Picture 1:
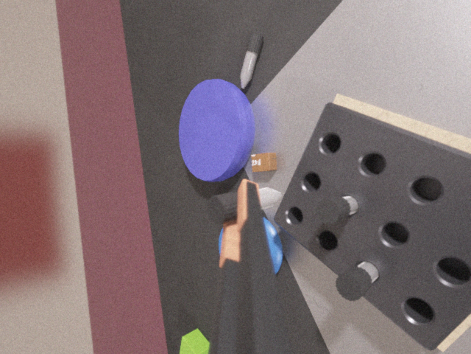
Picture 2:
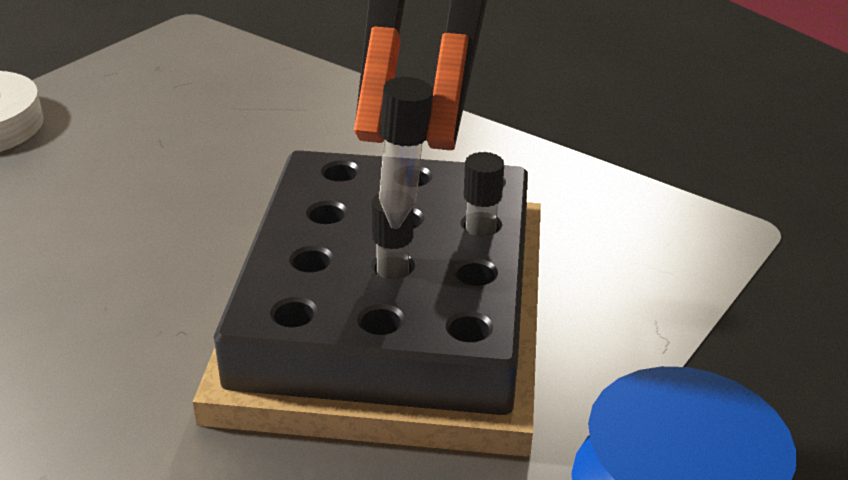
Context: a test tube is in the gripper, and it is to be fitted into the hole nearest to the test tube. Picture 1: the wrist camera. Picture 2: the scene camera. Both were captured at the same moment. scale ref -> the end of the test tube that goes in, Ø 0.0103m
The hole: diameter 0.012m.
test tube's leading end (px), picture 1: (279, 194)
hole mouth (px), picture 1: (310, 182)
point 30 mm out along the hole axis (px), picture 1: (282, 185)
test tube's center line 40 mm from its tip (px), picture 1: (222, 208)
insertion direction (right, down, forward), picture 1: [0.73, -0.05, 0.69]
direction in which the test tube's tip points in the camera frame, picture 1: [0.75, -0.12, 0.65]
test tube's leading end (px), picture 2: (395, 226)
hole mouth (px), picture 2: (380, 319)
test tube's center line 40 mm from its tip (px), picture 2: (407, 101)
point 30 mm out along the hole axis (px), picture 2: (379, 238)
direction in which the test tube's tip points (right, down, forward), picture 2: [-0.09, 0.79, 0.60]
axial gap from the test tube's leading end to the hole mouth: 32.9 mm
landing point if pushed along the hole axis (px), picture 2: (395, 315)
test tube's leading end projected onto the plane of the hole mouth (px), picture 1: (310, 189)
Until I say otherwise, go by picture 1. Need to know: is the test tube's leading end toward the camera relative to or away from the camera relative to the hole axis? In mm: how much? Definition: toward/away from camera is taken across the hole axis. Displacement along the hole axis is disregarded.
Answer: away, 0.7 mm
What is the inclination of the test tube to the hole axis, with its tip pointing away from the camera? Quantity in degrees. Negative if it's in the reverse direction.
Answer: -3.3
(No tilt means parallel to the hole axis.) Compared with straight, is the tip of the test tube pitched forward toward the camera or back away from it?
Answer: The tip is pitched forward toward the camera.
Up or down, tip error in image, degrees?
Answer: Up 3.5°
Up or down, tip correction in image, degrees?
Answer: Down 3.5°
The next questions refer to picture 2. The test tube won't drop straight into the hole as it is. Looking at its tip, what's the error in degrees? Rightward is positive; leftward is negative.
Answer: -4.7°
